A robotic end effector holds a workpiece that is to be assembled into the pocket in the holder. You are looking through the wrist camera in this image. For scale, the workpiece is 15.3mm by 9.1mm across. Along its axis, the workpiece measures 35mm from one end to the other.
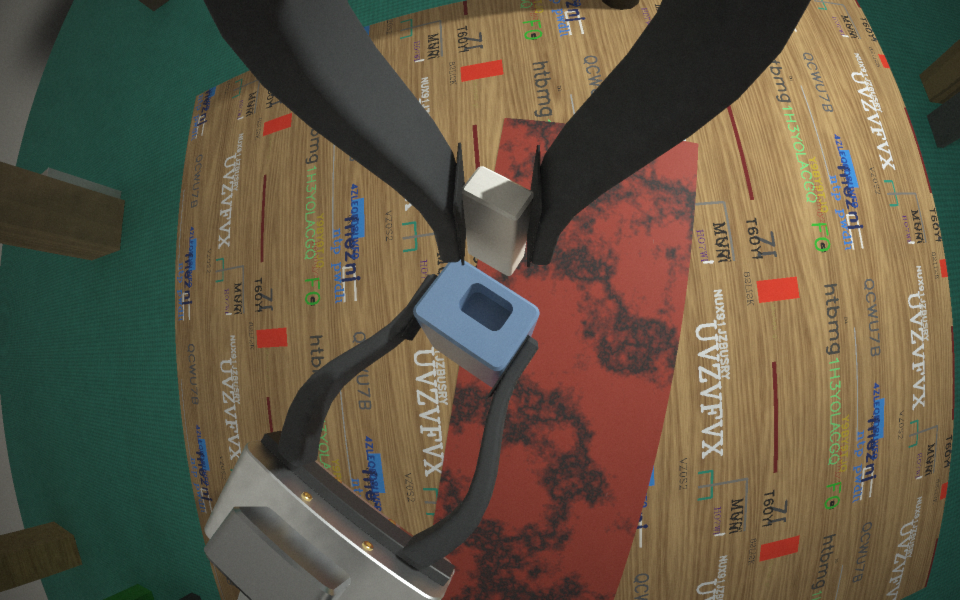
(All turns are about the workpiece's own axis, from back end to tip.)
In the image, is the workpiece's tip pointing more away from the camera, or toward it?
away
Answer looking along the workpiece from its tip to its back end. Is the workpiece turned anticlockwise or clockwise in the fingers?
anticlockwise
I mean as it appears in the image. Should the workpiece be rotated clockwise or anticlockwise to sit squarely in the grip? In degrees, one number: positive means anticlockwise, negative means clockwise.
30
